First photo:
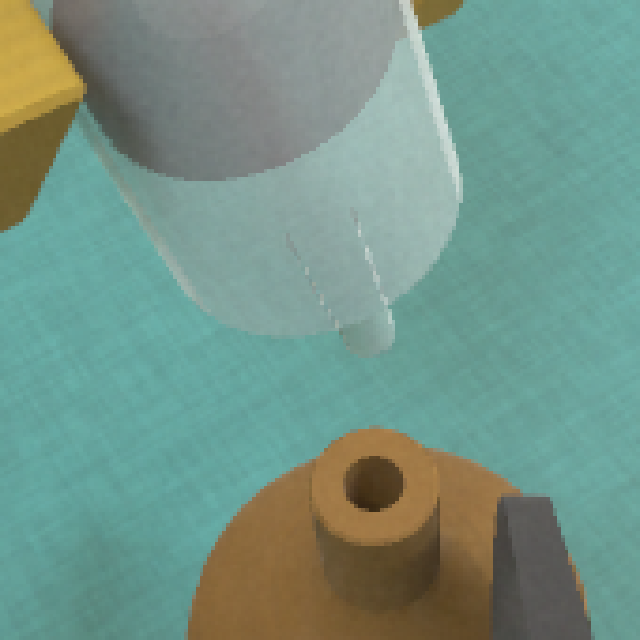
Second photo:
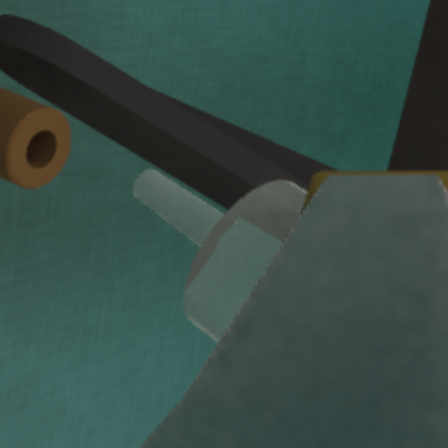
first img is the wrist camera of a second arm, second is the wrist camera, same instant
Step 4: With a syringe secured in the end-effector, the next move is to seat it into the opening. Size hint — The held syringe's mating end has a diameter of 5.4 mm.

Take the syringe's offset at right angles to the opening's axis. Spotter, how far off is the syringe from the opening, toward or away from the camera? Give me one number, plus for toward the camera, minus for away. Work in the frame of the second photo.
+3.2 mm
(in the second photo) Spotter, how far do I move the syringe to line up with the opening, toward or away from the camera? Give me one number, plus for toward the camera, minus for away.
-3.2 mm
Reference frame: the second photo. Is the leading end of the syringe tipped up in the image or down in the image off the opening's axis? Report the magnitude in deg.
up, 11 deg
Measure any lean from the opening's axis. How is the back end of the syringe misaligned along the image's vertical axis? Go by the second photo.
Tilted down
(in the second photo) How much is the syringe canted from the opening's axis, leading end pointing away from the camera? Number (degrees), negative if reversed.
0
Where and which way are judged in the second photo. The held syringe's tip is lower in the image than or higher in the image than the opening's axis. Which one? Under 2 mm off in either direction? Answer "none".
none
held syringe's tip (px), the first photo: (370, 334)
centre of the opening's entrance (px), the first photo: (373, 483)
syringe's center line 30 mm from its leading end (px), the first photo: (261, 98)
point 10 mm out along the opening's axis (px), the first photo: (368, 431)
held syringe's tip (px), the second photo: (145, 183)
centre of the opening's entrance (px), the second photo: (41, 149)
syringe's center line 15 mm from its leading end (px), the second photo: (227, 241)
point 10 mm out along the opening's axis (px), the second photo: (96, 172)
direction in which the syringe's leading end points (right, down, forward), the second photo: [-0.79, -0.52, 0.32]
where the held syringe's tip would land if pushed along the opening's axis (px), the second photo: (30, 135)
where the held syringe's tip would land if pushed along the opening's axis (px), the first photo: (380, 450)
